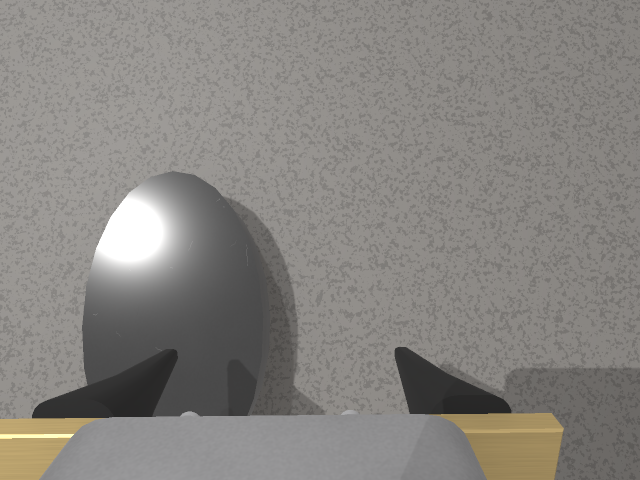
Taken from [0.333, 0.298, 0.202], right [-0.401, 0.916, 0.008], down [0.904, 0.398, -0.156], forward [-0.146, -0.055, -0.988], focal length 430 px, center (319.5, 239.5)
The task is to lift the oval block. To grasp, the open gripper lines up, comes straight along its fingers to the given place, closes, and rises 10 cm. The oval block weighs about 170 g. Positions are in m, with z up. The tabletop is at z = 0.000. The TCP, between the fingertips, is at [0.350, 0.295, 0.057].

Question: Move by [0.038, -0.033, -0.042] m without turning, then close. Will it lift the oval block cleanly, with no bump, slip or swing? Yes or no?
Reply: Yes

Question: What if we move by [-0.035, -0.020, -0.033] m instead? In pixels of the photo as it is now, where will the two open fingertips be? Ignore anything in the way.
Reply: [197, 247] and [368, 246]

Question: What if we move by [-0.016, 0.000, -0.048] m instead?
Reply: [228, 309] and [388, 308]

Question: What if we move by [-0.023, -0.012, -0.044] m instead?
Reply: [209, 282] and [371, 281]

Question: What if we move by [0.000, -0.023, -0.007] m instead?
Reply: [124, 325] and [329, 323]

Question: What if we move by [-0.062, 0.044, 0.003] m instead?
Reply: [374, 236] and [585, 235]

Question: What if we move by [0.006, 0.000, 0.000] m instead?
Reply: [168, 373] and [387, 371]
